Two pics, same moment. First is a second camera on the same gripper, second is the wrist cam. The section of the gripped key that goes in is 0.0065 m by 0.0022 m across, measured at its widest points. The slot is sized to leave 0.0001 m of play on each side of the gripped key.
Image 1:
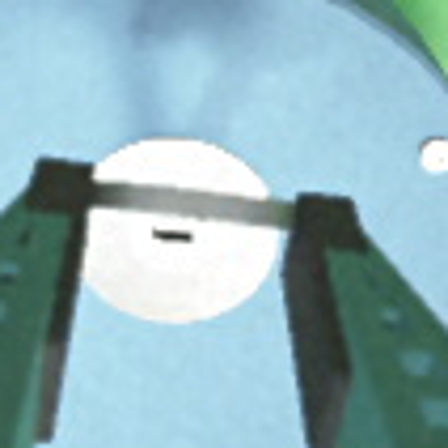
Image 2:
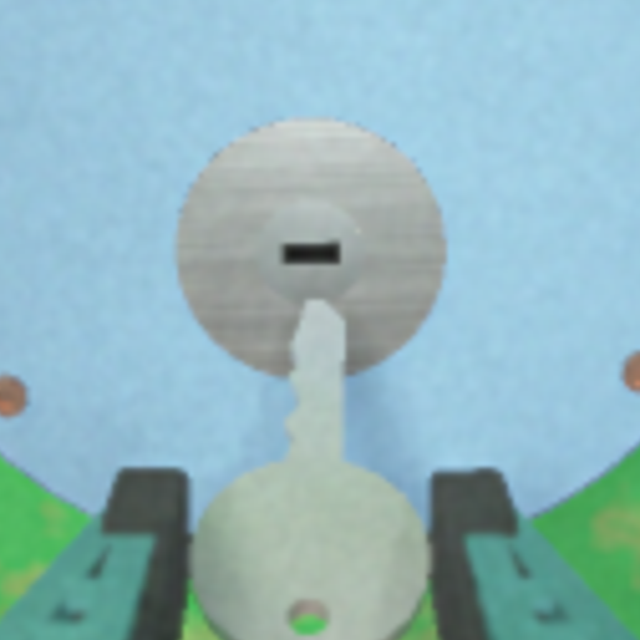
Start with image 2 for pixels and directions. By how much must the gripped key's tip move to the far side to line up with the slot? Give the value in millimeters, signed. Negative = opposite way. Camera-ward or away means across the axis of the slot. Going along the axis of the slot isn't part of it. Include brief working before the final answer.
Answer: Image 2: leading end at (315, 306), slot at (310, 253)
Image 1: leading end at (172, 215), slot at (171, 235)
Let g be the gap along the axis, d the offset away from image 2's camera, and s the offset to the right in image 2
s ≈ 0.7 mm
In image 2 it looks 5.9 mm out along the axis: 0.25 g + 0.97 d - 0.01 s = 5.9
In image 1 it looks -2.9 mm out along the axis: 0.49 g - 0.86 d - 0.13 s = -2.9
Solving: g = 3.4 mm, d = 5.2 mm
Final answer: -5.2
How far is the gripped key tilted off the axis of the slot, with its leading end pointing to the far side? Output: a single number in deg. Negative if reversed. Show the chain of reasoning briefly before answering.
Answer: Leading end at (315, 306)
30 mm back along its center line: (310, 530)
If it were straight, that would be at (313, 402)
The difference has a component of 146.2 px to the far side
At about 9.7 px/mm, that's 146.2 / 9.7 = 15.1 mm
Its tail end leans asin(15.1 / 30) = 30° that way, so its leading end points to the near side
Final answer: -30
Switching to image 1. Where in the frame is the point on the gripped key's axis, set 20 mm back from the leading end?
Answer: (184, 211)
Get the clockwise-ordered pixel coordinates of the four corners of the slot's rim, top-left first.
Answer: (150, 226), (195, 230), (193, 244), (148, 241)
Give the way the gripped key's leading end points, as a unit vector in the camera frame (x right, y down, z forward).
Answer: [-0.12, 0.23, 0.97]
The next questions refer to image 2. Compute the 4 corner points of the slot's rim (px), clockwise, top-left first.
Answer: (280, 244), (339, 241), (340, 262), (282, 265)
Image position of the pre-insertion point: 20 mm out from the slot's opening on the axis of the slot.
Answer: (308, 303)
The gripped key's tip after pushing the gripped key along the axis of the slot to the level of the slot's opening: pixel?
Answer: (315, 297)
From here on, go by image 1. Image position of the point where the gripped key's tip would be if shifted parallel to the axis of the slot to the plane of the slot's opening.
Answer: (172, 204)
